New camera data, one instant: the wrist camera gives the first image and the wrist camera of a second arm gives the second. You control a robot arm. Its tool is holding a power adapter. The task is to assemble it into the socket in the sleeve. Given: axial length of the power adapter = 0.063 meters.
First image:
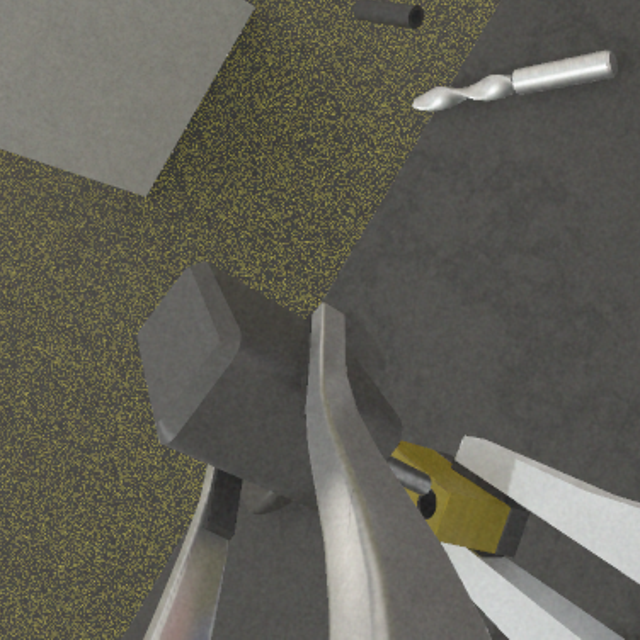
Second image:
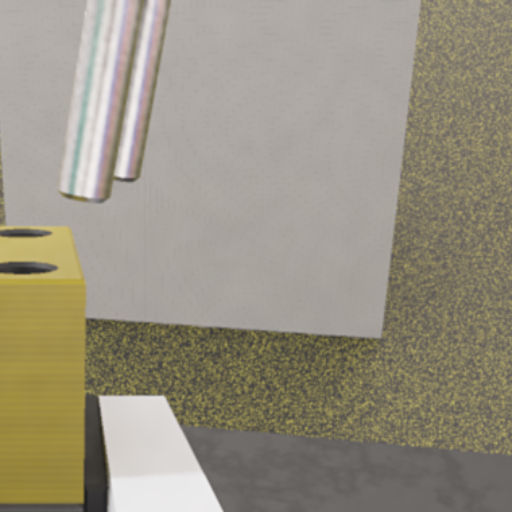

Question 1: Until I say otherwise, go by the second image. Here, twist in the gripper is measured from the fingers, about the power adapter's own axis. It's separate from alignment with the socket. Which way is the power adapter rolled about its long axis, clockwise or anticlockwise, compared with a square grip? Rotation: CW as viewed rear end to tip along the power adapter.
anticlockwise
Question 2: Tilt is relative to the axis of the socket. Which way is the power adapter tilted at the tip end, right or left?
Left
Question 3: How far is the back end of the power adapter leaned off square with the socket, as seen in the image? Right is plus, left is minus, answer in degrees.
9°
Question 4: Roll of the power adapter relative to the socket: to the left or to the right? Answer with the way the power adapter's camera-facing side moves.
left
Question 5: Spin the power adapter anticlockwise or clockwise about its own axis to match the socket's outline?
anticlockwise
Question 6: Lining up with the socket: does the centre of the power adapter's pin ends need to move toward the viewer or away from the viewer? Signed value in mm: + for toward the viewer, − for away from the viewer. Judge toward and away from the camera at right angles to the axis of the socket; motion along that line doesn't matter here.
-4.1
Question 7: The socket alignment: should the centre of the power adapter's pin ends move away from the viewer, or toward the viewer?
away
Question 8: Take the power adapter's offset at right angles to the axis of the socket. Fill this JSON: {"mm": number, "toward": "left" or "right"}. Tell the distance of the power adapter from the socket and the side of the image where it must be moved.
{"mm": 7.1, "toward": "left"}
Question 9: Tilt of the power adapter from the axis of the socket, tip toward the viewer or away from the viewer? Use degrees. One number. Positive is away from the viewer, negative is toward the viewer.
0
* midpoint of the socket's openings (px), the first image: (402, 482)
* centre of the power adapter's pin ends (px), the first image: (404, 455)
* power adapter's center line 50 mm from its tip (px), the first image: (230, 365)
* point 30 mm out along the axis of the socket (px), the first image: (297, 455)
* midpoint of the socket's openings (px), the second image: (22, 249)
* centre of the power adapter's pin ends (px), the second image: (101, 188)
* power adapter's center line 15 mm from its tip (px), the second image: (130, 14)
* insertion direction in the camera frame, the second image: [0.00, 0.97, 0.23]
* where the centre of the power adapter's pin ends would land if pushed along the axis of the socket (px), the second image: (100, 257)
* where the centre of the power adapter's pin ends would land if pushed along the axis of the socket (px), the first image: (424, 461)
